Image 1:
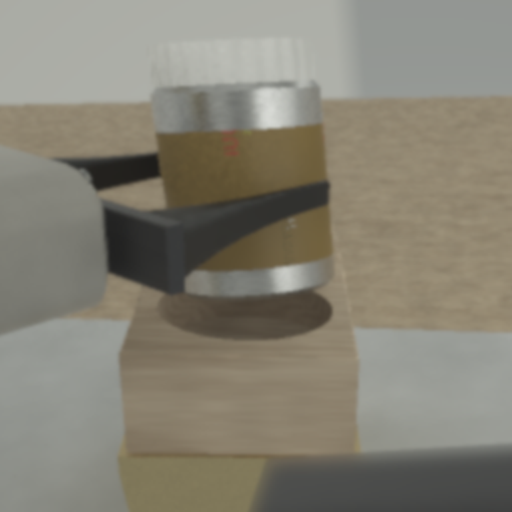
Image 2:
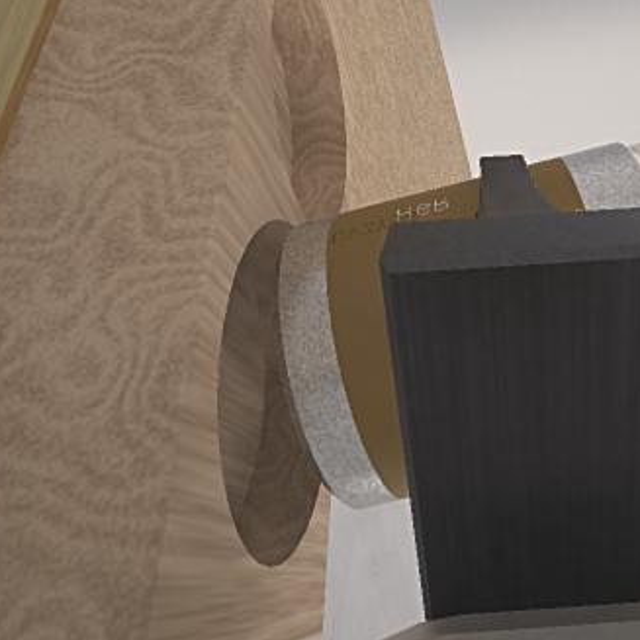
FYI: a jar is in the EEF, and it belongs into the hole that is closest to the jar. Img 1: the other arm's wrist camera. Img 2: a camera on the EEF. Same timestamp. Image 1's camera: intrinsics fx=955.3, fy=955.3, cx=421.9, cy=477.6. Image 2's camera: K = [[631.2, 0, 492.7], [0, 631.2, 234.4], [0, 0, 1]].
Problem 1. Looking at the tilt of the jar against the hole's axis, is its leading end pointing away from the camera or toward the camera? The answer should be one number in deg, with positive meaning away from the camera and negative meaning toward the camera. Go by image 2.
3.4
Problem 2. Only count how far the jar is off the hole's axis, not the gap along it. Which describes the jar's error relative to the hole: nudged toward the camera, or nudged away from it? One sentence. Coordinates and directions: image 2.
It's nudged away from the camera.
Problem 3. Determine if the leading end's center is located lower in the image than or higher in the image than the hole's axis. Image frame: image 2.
Higher
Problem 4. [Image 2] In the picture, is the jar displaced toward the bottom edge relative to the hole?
No
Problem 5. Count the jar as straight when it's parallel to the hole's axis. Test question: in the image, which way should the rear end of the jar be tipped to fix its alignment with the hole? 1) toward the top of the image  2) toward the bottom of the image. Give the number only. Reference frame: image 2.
2
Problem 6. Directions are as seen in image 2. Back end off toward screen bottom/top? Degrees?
Toward screen top, 10.6°
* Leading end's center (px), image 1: (257, 285)
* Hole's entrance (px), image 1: (246, 306)
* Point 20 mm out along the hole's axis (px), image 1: (245, 251)
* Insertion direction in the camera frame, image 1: [-0.08, 0.86, 0.51]
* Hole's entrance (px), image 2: (288, 382)
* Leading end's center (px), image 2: (329, 362)
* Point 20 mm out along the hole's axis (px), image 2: (396, 376)
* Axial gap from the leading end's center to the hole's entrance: 6.4 mm
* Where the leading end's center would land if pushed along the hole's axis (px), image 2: (297, 364)
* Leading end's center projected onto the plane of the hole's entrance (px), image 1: (257, 302)
